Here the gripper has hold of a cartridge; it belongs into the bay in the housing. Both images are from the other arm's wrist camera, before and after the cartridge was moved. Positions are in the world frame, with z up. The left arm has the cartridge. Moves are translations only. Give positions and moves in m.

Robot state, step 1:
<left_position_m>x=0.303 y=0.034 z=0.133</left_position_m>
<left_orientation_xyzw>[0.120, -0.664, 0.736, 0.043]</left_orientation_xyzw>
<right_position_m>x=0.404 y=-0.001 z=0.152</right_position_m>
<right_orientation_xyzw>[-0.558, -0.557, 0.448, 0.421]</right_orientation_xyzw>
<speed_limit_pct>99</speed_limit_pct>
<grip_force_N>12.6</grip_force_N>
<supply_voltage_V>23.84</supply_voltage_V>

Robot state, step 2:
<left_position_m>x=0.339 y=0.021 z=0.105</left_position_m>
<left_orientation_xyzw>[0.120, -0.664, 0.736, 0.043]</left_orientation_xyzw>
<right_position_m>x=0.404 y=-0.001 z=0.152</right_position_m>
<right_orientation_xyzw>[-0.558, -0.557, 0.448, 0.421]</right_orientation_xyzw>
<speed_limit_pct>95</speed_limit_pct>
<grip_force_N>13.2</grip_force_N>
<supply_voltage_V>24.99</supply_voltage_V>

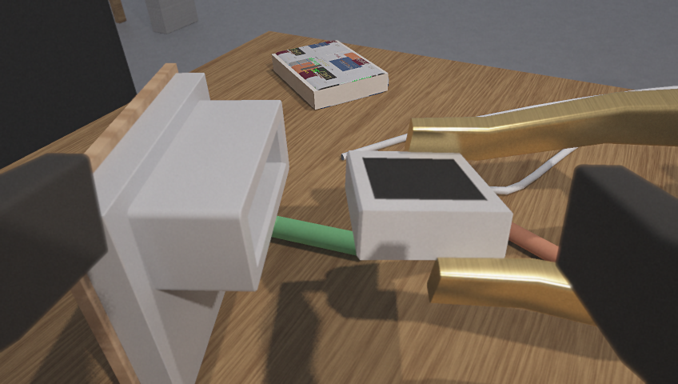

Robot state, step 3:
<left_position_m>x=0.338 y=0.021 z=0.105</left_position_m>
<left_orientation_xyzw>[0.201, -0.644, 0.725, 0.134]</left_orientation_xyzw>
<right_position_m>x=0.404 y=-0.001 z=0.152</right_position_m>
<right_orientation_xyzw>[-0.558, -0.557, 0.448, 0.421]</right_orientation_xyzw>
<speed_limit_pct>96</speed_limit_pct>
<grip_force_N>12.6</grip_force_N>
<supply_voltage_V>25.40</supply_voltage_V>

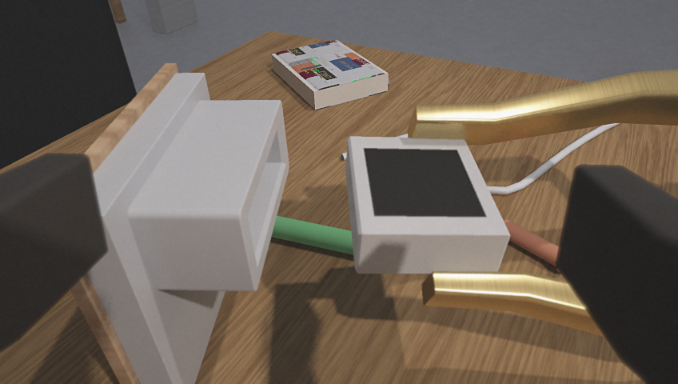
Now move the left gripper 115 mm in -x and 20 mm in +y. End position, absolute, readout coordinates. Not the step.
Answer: x=0.223 y=0.041 z=0.105
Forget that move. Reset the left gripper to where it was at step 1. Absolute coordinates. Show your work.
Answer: Now at x=0.338 y=0.021 z=0.105
Move by x=-0.035 y=0.013 z=0.028
x: 0.338 - 0.035 = 0.303
y: 0.021 + 0.013 = 0.034
z: 0.105 + 0.028 = 0.133
Answer: x=0.303 y=0.034 z=0.133
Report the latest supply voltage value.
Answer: 25.40 V
